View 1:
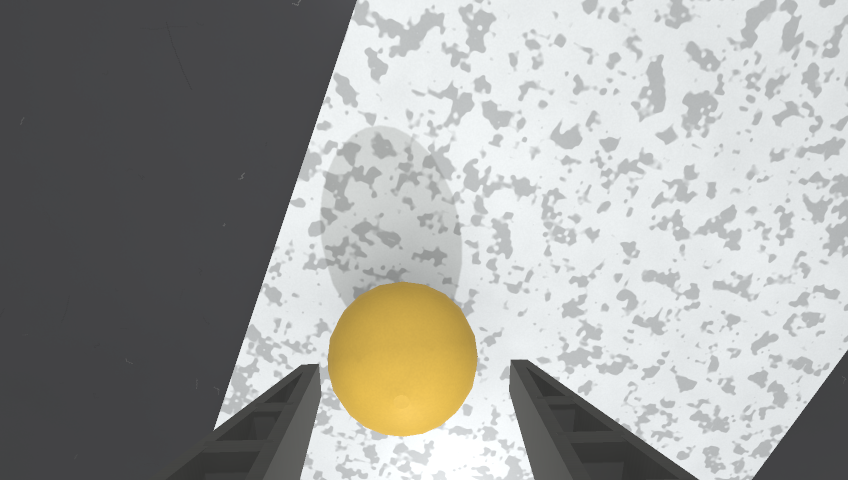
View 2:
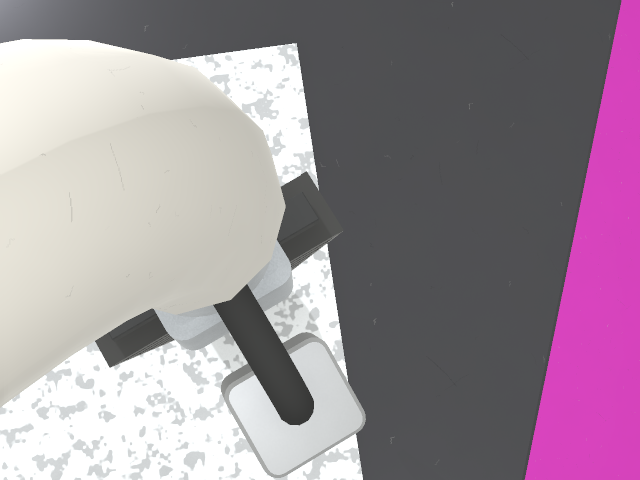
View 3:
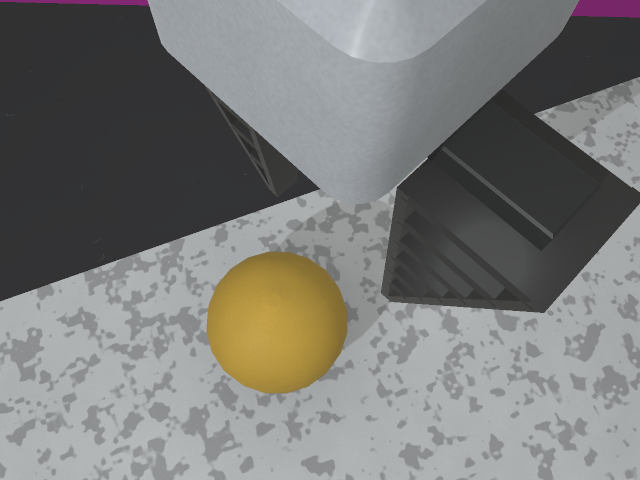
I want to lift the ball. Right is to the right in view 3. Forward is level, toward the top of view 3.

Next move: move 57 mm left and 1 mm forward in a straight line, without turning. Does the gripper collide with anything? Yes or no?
No
